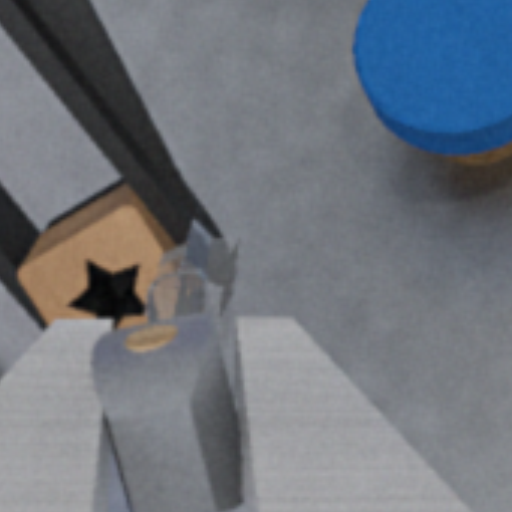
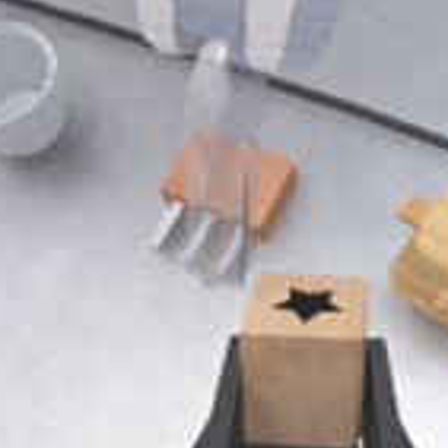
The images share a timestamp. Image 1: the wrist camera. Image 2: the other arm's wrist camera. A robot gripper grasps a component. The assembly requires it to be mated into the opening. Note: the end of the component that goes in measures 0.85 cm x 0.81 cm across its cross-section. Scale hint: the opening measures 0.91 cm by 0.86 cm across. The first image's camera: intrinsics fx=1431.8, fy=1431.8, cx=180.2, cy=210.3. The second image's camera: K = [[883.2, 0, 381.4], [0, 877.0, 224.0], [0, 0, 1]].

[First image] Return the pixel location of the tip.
[203, 257]

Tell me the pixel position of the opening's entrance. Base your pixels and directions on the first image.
[110, 296]

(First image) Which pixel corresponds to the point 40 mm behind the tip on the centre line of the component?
[173, 414]

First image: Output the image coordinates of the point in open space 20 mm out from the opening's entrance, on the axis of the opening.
[91, 353]

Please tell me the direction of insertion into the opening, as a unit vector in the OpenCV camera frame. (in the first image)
[0.05, -0.21, 0.98]

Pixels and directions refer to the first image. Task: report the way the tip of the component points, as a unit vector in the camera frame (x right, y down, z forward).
[0.08, -0.28, 0.96]

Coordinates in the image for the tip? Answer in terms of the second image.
[219, 276]

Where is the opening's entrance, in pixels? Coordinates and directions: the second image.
[308, 303]

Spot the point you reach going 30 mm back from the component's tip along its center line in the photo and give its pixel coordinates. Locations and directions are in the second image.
[231, 43]

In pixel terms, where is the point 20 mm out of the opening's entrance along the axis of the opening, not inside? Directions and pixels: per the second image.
[310, 158]

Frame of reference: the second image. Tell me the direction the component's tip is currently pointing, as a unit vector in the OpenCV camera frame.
[-0.12, 0.92, 0.39]

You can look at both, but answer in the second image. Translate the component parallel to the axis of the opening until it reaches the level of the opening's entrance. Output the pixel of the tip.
[219, 294]

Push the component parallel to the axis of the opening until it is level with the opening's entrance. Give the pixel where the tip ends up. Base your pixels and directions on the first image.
[204, 250]

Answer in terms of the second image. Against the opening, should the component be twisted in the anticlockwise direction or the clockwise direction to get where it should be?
anticlockwise

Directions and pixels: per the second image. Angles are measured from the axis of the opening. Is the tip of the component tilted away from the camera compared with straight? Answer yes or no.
no

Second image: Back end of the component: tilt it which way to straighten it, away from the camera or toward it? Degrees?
Toward the camera, 2°

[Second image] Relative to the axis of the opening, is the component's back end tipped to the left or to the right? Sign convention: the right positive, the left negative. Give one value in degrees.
4

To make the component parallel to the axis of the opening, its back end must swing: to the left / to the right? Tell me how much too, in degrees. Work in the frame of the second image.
left, 4 deg

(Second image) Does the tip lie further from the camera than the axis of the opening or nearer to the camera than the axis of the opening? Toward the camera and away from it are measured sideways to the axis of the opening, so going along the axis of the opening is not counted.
further

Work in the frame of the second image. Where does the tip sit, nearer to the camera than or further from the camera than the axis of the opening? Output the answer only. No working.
further

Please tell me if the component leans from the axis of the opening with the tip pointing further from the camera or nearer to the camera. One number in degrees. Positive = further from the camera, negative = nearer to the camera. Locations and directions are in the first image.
-5

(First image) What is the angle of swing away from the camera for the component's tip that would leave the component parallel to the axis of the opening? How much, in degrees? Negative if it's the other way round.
5
